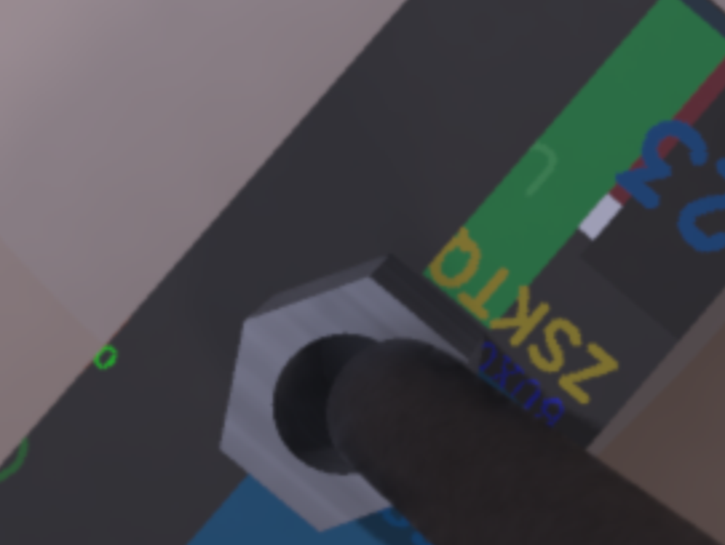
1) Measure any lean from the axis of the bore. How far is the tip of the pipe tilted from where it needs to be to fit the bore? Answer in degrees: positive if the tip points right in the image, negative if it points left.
-21°

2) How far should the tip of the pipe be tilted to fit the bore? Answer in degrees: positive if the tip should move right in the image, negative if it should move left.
+21°

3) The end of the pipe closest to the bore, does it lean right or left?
It leans left.

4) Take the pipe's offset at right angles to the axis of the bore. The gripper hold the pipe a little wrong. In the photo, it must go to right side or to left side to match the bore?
Left side
